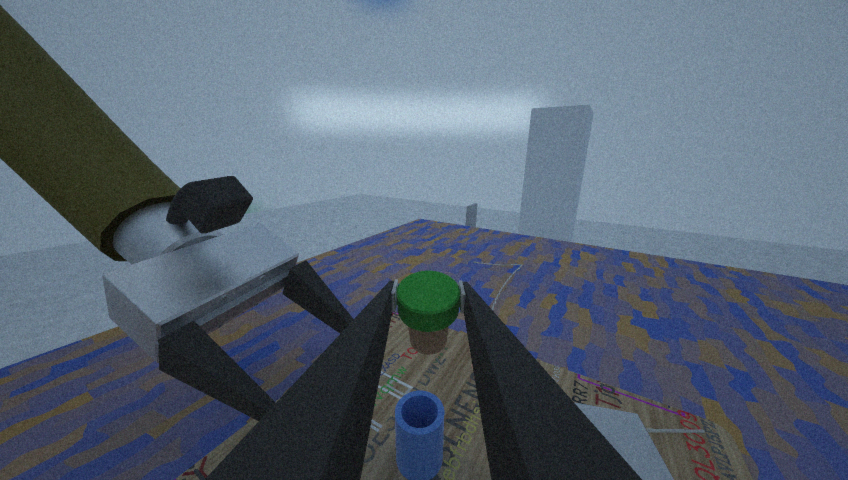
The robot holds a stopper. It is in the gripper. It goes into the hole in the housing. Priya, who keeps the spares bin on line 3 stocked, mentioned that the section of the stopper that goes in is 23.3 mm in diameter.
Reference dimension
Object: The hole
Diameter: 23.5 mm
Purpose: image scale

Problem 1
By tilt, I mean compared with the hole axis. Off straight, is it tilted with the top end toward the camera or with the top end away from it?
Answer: Top toward

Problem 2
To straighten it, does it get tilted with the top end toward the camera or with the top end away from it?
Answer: Top away

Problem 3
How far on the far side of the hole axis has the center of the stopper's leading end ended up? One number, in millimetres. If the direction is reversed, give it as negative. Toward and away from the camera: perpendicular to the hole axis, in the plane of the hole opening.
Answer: -1
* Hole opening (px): (419, 410)
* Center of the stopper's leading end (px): (428, 338)
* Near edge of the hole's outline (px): (419, 428)
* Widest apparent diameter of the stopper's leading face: 37 px
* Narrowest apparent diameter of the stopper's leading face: 30 px
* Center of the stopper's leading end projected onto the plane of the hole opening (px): (427, 411)
